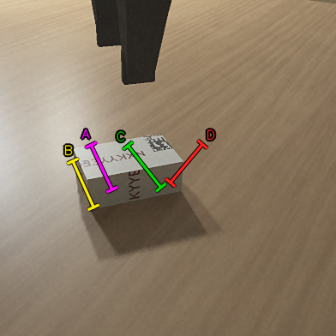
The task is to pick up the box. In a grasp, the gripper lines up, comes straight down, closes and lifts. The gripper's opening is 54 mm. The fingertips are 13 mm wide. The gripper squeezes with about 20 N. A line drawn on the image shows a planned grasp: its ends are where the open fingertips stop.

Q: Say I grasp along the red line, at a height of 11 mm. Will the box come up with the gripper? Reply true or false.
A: false
